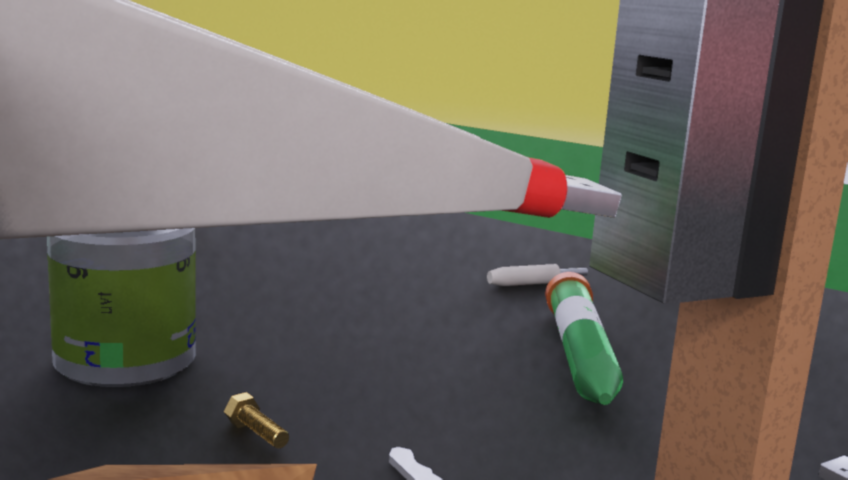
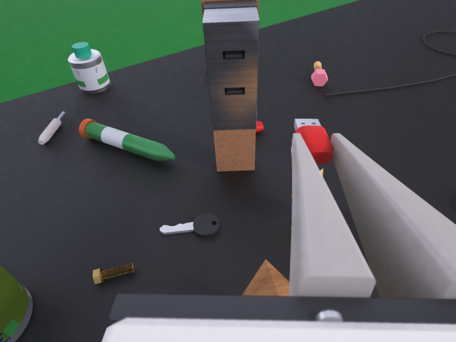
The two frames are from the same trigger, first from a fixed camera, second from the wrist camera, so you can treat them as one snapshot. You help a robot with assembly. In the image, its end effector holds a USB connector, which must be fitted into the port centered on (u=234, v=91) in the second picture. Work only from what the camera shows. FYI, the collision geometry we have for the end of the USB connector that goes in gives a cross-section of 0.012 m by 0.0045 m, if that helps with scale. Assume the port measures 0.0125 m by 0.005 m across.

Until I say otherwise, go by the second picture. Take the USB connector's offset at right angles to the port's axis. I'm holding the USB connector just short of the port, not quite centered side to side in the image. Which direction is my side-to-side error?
Rightward.
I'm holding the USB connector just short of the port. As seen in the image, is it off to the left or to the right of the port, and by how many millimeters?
To the right, 36.0 mm
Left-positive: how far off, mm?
-36.0 mm
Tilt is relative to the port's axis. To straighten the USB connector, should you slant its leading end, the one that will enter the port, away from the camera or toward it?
toward
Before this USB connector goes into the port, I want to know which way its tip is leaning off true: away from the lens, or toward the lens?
Away from the lens
